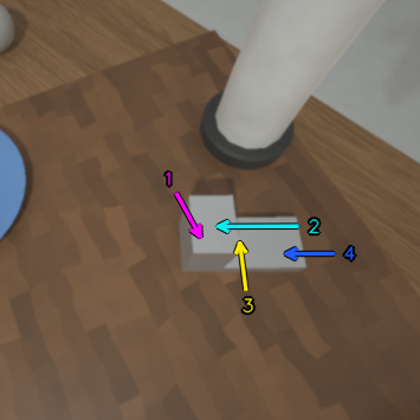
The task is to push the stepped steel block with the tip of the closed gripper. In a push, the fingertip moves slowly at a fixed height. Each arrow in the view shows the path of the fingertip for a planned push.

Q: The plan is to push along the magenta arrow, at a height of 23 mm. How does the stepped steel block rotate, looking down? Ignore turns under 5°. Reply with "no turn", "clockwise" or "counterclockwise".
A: counterclockwise
